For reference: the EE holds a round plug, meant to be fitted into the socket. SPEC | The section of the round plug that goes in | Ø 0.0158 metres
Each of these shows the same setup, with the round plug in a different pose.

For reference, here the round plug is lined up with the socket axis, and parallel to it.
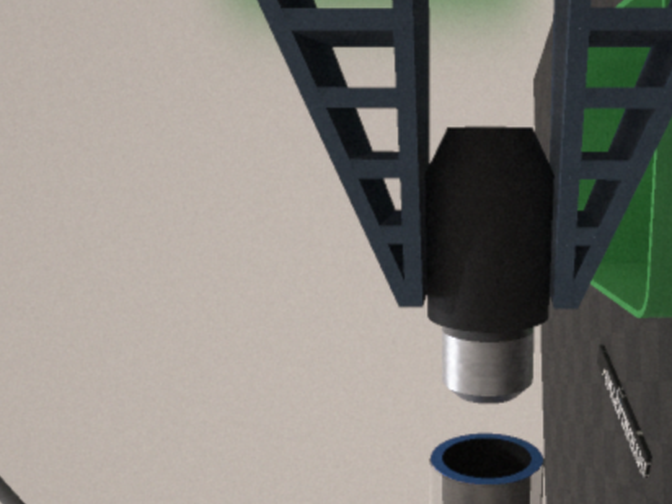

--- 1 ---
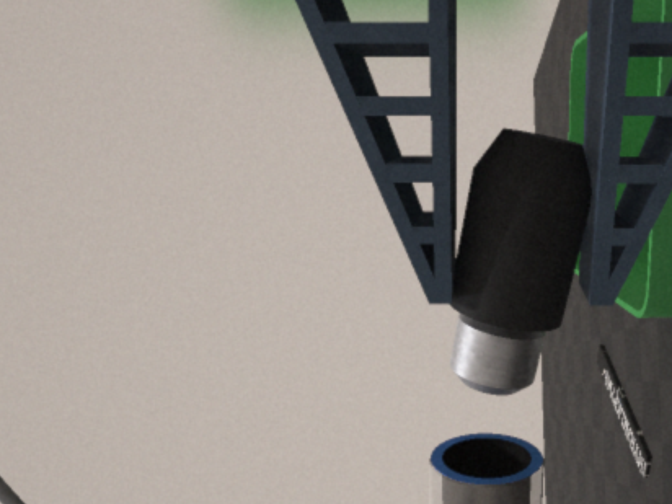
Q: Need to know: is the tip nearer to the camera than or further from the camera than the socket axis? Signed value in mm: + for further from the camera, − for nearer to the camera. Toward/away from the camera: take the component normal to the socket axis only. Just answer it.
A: 6.5
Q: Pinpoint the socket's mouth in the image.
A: (486, 457)
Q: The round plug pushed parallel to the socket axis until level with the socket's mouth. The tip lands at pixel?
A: (488, 441)

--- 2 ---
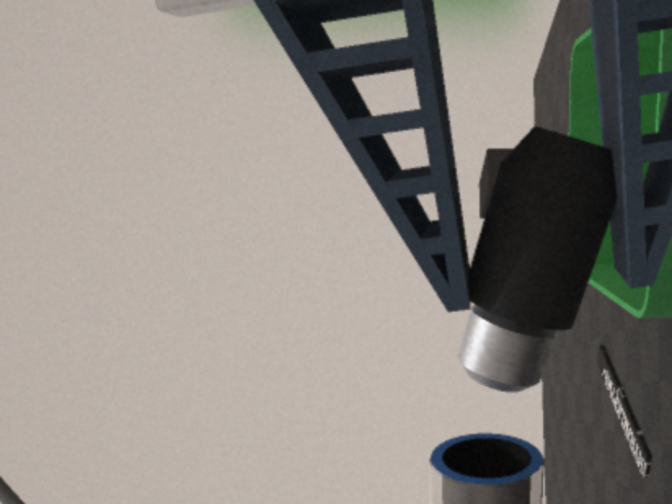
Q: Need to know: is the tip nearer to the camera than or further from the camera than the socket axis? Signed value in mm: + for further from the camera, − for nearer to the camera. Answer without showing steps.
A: 6.3
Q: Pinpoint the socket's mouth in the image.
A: (486, 457)
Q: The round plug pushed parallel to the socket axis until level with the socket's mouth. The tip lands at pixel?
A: (494, 442)

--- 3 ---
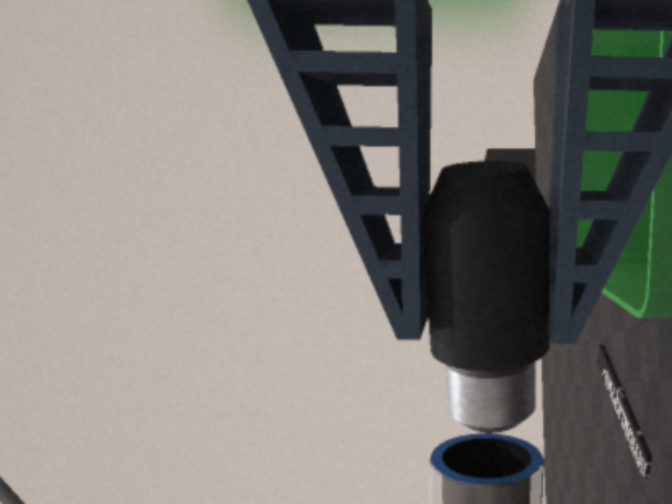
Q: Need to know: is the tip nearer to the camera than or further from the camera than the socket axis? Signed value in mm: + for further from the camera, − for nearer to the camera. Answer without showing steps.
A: 1.7
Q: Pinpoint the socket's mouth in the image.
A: (486, 457)
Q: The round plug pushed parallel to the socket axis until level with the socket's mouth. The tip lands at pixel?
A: (491, 452)

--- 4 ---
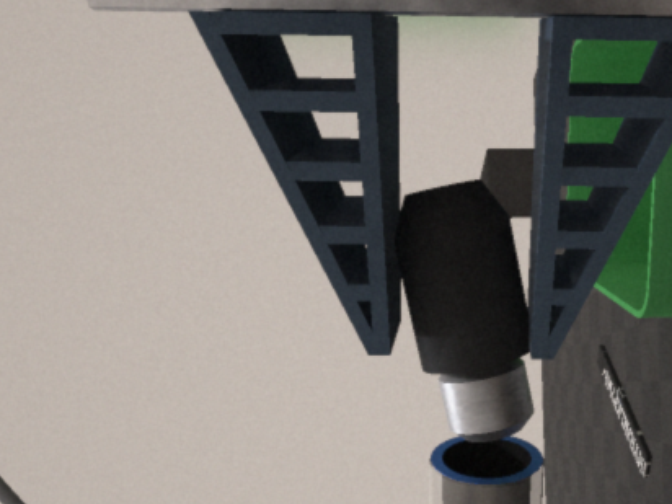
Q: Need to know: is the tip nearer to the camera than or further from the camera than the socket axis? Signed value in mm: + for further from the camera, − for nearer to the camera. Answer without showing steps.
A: 2.4
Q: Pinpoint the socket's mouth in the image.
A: (486, 457)
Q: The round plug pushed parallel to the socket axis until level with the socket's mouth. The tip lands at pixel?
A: (493, 451)

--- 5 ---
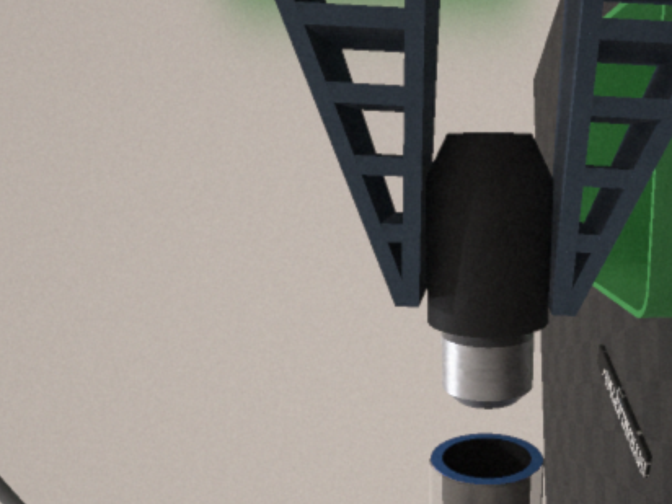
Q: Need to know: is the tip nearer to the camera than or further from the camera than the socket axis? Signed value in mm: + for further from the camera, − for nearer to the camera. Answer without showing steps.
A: -0.2
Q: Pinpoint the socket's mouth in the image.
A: (486, 457)
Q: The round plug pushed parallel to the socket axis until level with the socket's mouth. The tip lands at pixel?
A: (486, 457)

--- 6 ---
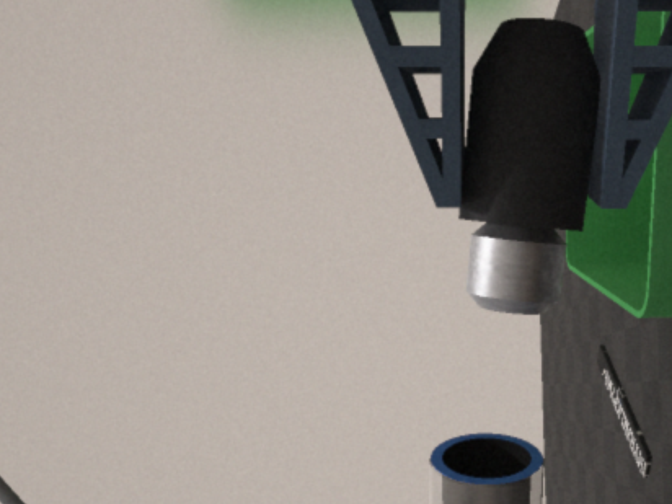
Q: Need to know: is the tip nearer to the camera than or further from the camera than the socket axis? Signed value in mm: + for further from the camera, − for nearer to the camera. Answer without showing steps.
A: 0.0
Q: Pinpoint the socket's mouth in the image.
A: (486, 457)
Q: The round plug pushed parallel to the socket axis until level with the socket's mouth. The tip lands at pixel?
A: (508, 457)

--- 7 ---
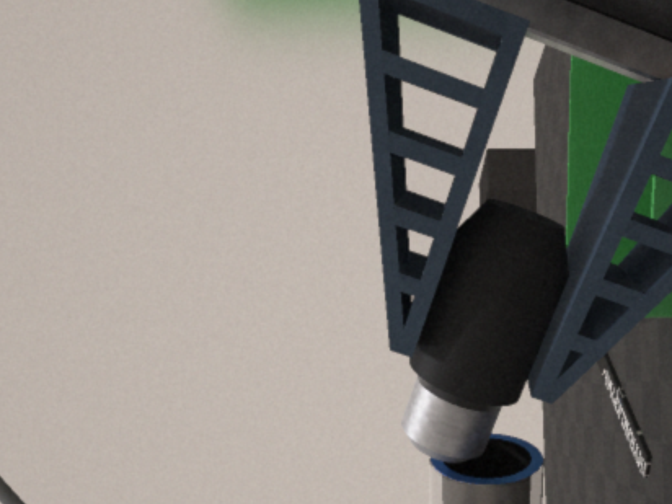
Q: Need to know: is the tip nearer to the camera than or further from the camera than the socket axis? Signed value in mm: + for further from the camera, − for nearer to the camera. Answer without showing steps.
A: 0.6
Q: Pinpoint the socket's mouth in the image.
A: (486, 457)
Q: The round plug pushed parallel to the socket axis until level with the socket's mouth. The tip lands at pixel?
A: (439, 455)
